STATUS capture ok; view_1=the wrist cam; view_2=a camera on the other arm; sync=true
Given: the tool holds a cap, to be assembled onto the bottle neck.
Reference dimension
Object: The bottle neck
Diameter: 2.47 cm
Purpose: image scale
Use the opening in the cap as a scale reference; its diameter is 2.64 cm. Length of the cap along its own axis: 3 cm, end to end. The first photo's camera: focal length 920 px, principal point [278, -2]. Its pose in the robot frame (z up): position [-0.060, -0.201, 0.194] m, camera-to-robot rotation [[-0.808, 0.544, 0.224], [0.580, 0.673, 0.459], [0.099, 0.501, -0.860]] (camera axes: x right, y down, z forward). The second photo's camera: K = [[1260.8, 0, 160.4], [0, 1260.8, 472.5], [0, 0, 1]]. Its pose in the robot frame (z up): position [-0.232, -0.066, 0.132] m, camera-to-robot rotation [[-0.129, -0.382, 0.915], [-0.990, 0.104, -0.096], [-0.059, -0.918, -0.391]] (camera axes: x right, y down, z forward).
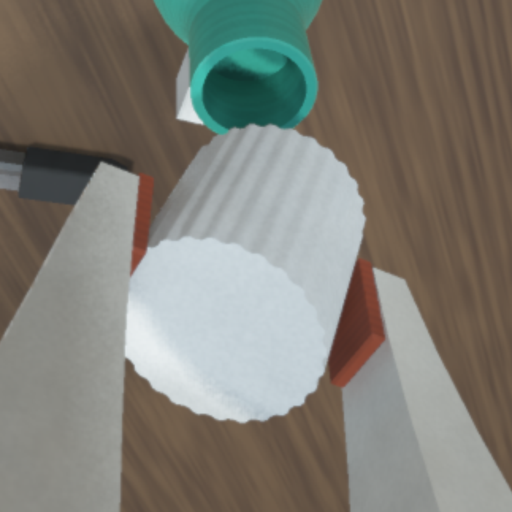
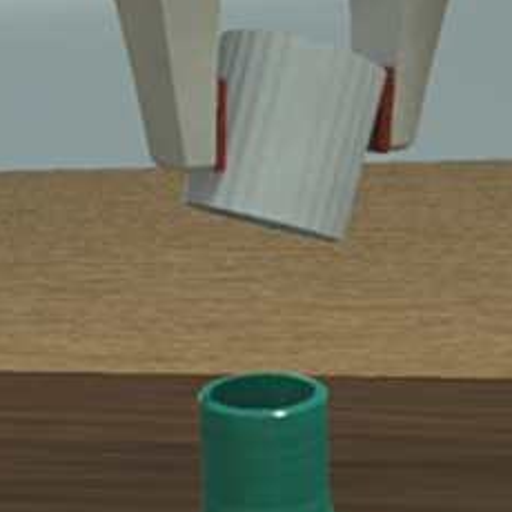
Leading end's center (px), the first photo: [273, 206]
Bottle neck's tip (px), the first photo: [254, 92]
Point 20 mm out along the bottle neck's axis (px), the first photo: [263, 160]
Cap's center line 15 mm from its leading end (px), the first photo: [247, 263]
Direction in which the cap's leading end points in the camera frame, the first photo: [0.25, -0.35, 0.90]
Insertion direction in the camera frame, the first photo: [-0.10, -0.50, 0.86]
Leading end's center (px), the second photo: [261, 222]
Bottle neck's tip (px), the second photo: [262, 391]
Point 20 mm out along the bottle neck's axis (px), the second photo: [259, 289]
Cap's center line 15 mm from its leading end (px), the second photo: [282, 139]
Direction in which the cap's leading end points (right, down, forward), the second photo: [-0.24, 0.96, 0.16]
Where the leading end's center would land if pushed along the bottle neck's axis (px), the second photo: [266, 393]
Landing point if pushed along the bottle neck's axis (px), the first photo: [257, 88]
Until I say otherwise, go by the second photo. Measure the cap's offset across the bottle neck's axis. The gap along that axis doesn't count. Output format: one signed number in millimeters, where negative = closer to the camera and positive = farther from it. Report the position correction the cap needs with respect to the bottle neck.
0.9
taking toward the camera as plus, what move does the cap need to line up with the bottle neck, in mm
-0.9 mm
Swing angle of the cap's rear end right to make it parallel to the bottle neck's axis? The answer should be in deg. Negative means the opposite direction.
-16
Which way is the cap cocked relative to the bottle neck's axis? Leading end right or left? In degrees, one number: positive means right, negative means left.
-16
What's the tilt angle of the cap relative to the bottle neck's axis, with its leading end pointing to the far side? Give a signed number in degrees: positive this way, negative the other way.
-15
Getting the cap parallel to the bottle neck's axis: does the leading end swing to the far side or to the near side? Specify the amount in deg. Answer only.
15° to the far side
